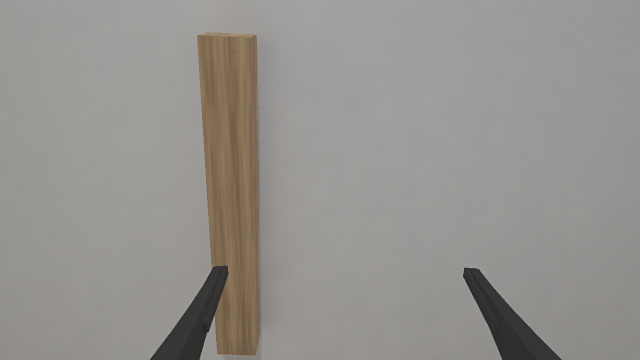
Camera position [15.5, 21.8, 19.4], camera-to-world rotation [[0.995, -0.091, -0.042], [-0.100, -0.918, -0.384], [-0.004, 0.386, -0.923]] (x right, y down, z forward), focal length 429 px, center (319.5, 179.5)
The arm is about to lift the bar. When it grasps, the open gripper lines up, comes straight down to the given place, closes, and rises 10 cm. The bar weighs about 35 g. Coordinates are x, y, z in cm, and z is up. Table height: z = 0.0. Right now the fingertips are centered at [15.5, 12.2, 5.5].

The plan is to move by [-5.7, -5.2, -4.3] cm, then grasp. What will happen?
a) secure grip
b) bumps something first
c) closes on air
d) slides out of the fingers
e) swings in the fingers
a
